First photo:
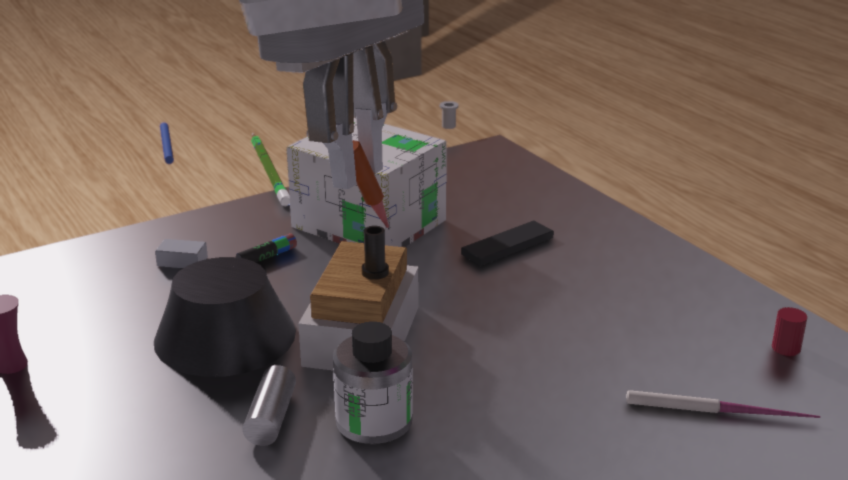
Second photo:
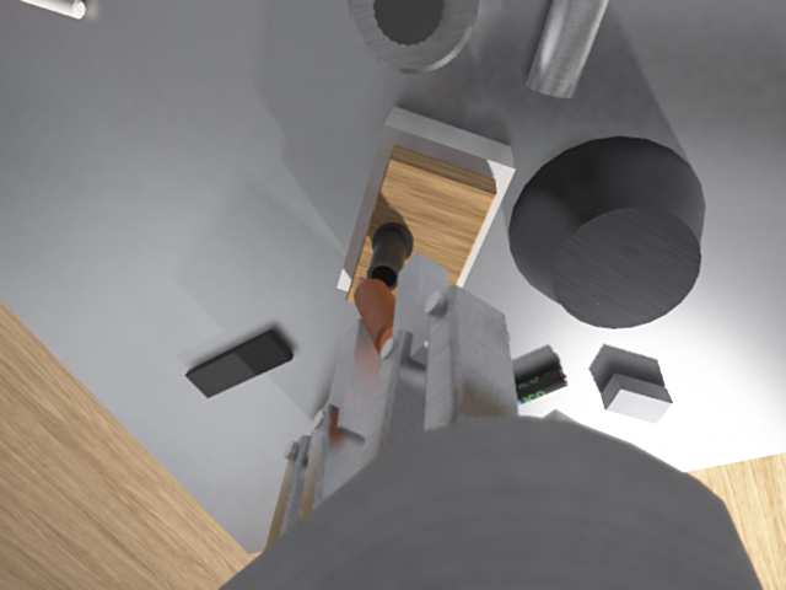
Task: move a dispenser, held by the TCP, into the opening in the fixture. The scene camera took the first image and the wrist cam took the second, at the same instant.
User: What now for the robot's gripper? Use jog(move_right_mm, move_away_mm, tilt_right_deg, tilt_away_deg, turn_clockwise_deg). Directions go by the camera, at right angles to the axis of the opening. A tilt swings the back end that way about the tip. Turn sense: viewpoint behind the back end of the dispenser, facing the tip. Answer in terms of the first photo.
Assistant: jog(-7.7, -0.3, 17, 18, 0)
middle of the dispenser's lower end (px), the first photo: [387, 226]
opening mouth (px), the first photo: [374, 230]
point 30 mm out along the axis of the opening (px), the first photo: [373, 183]
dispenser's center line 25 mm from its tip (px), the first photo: [373, 197]
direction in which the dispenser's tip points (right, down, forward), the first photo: [0.28, 0.65, 0.70]
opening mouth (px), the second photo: [383, 276]
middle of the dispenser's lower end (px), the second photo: [360, 278]
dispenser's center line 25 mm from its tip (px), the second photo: [372, 297]
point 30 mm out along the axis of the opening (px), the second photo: [370, 327]
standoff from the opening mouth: 2.0 mm
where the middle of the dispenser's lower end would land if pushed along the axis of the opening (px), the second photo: [361, 275]
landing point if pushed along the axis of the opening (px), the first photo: [387, 229]

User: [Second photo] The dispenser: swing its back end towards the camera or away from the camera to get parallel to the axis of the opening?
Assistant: away

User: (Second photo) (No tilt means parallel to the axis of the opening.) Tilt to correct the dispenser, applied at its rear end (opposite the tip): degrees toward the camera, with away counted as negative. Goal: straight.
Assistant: -22°
